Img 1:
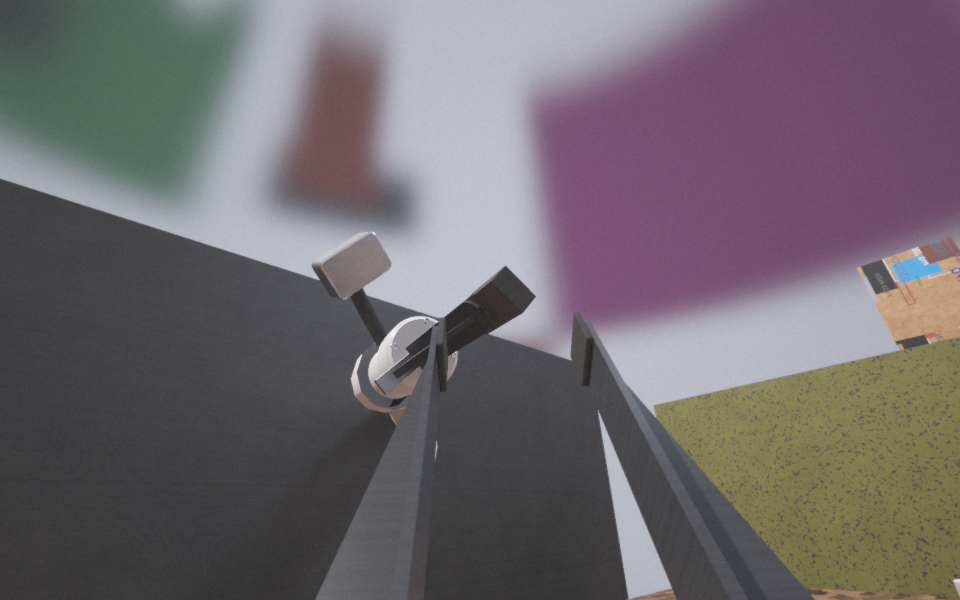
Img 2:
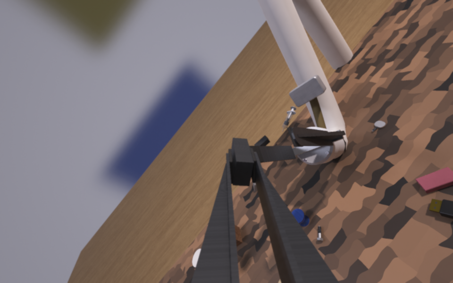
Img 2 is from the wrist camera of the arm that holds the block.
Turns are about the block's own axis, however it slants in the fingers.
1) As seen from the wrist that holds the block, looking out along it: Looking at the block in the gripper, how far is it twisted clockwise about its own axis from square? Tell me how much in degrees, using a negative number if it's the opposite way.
7

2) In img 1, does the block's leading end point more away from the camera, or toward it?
Toward
